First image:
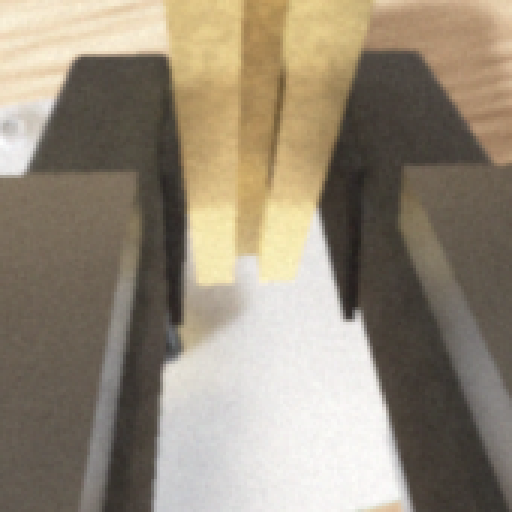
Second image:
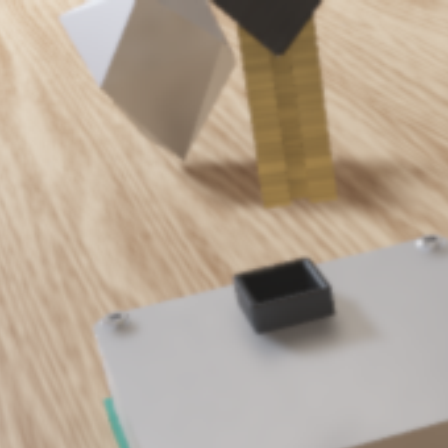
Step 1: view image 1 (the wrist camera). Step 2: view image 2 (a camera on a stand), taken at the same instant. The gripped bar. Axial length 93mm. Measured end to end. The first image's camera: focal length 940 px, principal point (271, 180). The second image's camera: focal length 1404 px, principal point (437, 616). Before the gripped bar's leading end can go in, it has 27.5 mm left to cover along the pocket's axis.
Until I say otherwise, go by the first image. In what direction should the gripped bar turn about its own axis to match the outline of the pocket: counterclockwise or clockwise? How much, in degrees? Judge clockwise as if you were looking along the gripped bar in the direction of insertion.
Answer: 12.8 degrees counterclockwise
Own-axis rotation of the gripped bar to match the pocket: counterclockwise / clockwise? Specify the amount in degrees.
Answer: 12.8 degrees counterclockwise
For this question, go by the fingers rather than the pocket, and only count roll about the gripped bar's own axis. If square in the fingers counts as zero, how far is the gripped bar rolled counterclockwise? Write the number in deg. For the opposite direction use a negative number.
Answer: 0.0
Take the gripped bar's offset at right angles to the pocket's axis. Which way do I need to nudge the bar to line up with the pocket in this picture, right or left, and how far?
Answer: Left, 18 mm
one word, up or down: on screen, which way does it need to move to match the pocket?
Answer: down
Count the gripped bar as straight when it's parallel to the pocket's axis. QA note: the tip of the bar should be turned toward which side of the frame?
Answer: Left
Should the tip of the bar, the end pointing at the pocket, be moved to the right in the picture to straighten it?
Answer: No
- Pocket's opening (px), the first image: (120, 315)
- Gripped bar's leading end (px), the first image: (244, 236)
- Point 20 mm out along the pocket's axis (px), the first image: (123, 291)
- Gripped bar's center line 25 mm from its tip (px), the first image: (248, 183)
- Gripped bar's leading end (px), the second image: (299, 194)
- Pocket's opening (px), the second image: (281, 280)
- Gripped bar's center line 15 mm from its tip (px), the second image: (289, 120)
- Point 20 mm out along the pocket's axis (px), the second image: (266, 197)
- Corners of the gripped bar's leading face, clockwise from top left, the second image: (262, 189), (332, 180), (337, 199), (264, 208)
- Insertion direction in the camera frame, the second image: [0.09, 0.76, 0.64]
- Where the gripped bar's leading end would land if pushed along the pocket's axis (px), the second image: (318, 313)
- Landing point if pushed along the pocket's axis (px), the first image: (222, 276)
